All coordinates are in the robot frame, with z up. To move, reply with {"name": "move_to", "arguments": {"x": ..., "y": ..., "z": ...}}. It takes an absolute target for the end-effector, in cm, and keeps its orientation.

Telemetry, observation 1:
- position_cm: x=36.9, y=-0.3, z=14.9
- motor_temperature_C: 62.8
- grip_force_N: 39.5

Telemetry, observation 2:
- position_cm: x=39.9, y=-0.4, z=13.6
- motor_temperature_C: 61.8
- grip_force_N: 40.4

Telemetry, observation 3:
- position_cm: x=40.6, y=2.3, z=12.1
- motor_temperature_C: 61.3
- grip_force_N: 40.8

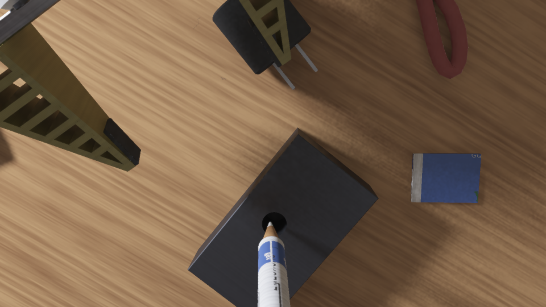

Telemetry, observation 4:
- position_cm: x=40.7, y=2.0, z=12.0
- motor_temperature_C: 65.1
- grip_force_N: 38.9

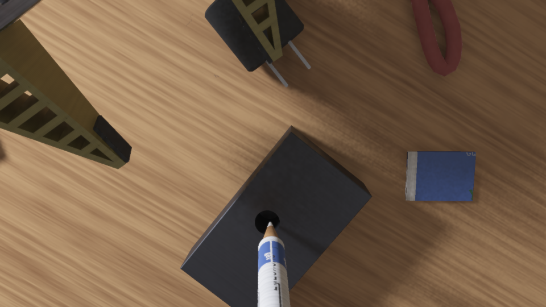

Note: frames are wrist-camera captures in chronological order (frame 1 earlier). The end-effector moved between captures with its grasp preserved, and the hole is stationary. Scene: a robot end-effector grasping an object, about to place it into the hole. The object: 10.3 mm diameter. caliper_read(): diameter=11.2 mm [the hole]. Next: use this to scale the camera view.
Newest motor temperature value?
65.1 C
